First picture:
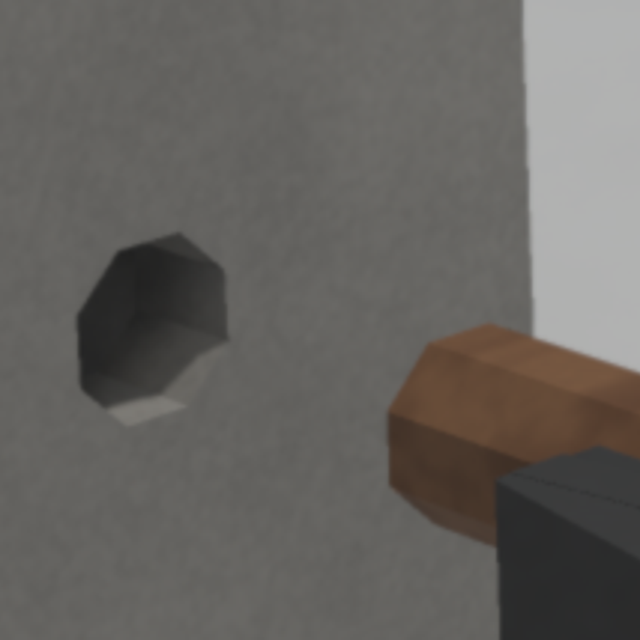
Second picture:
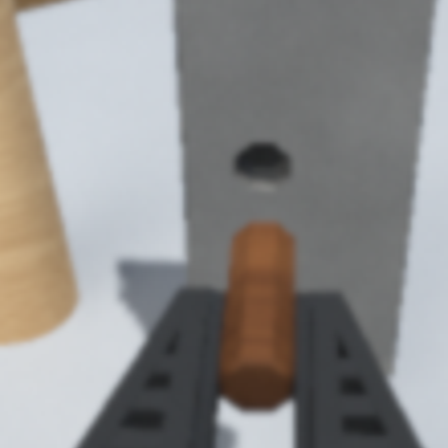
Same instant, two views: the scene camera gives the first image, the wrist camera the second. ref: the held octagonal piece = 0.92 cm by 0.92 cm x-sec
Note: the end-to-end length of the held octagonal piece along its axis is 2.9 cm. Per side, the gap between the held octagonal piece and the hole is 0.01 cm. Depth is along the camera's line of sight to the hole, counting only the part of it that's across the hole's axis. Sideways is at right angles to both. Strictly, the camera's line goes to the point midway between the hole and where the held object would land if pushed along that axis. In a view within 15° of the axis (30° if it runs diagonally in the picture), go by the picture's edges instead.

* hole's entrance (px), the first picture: (153,329)
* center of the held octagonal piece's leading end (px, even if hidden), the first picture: (455,421)
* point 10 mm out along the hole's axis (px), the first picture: (279,374)
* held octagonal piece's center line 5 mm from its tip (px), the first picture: (525,446)
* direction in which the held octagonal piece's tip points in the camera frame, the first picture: [-0.73, -0.14, 0.68]
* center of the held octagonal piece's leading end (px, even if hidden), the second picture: (263,245)
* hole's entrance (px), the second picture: (262,167)
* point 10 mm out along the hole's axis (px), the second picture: (260,200)
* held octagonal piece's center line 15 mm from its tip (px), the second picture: (260,312)
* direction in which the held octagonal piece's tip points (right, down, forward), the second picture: [0.03, -0.55, 0.83]
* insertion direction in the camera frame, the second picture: [0.03, -0.55, 0.83]
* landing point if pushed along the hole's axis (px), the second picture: (267,165)
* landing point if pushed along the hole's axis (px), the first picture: (165,318)

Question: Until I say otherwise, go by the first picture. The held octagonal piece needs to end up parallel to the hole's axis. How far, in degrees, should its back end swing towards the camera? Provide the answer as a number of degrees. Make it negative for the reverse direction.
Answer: 0.0

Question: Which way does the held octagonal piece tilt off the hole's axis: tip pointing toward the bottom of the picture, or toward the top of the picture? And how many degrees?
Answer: 0.0°

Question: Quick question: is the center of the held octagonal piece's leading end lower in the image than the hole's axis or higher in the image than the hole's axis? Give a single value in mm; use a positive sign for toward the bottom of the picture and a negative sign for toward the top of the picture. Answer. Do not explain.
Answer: -0.7

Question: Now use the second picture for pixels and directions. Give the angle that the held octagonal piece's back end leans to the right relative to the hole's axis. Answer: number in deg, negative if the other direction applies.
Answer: 0.0
